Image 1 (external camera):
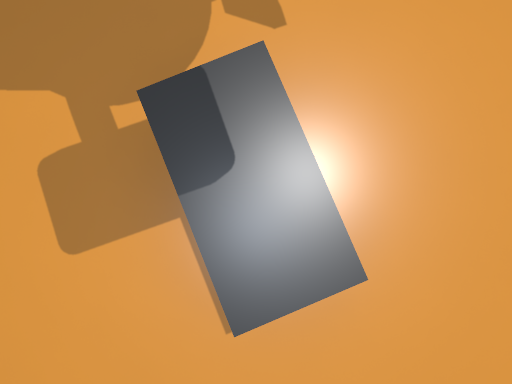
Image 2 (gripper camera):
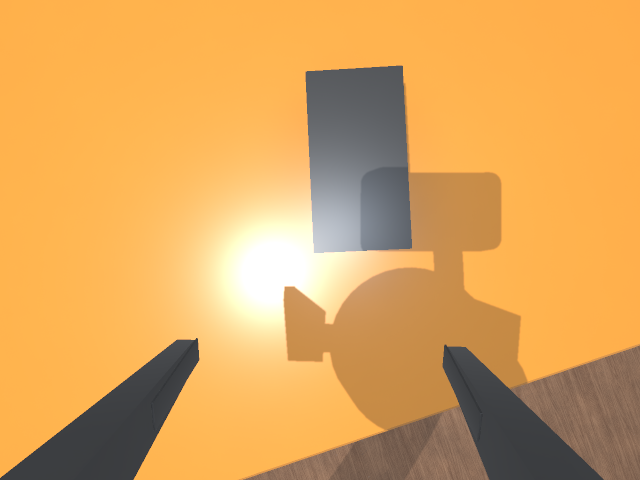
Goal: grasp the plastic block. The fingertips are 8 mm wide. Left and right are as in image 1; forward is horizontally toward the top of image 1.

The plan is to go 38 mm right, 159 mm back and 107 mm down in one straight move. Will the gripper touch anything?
No
